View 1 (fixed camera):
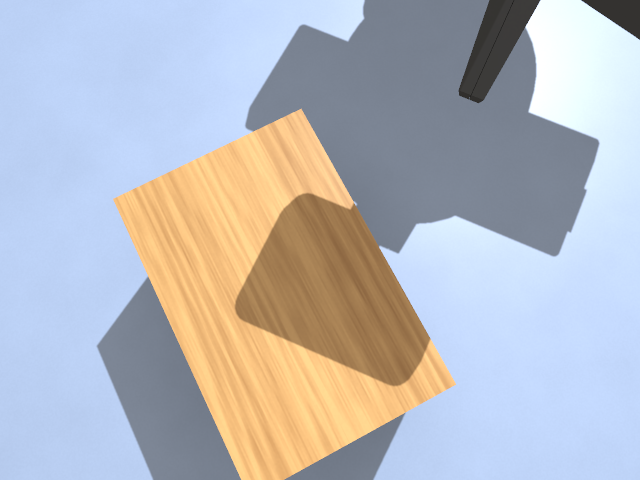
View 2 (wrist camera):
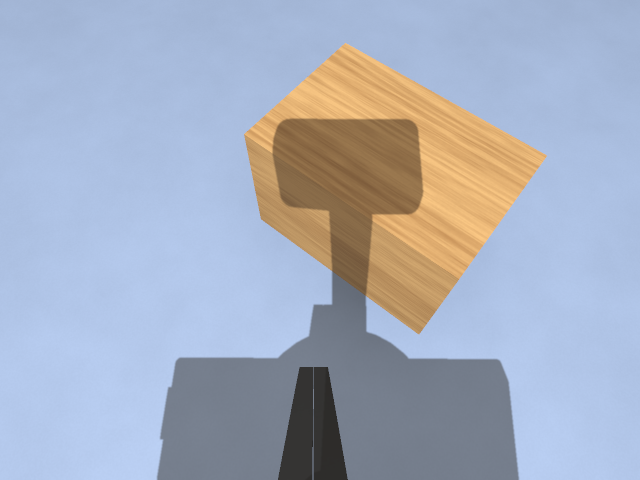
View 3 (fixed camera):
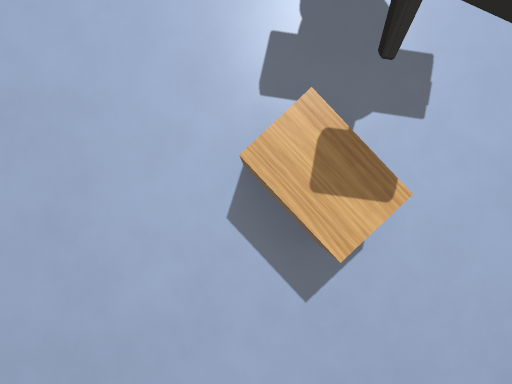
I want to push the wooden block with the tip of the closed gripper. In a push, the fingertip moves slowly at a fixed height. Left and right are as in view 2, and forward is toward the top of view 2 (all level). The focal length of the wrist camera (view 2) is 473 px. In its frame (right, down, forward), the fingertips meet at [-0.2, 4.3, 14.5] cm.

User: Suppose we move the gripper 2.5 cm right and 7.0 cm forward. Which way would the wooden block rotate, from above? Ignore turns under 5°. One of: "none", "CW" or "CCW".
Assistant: none

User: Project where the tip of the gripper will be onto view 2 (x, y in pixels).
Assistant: [380, 187]

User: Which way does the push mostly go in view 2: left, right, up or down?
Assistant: up

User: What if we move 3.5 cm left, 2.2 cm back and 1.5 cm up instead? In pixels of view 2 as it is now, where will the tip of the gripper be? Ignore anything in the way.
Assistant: [174, 456]

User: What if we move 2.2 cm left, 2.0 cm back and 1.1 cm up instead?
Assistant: [230, 449]

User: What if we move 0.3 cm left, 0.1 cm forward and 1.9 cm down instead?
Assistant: [305, 388]

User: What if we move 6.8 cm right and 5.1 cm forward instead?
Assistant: [505, 233]

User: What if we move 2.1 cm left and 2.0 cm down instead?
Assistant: [253, 392]

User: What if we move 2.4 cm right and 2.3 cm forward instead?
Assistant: [387, 309]
